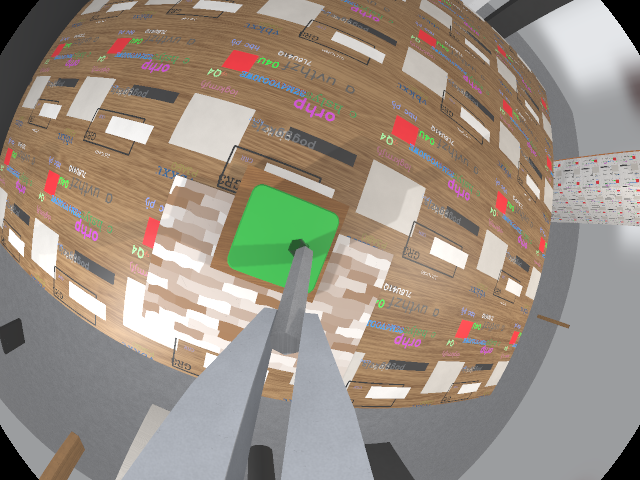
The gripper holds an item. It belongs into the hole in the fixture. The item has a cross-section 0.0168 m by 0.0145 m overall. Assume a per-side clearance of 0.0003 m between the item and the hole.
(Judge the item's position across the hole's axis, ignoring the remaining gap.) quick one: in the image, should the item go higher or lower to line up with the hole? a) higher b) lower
a
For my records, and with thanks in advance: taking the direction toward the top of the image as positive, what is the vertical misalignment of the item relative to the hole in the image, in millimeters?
-5.5 mm
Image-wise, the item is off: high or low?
Low
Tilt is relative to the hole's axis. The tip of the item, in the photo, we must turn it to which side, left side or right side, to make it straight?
left
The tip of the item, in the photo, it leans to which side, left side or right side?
right
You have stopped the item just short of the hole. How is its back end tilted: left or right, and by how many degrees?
Left, 14°
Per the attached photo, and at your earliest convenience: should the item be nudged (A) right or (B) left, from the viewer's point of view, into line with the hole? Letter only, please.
B
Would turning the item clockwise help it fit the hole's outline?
Yes.
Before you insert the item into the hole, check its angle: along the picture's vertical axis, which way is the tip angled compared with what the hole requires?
Up
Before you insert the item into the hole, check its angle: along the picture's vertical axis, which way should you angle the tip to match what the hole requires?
Down
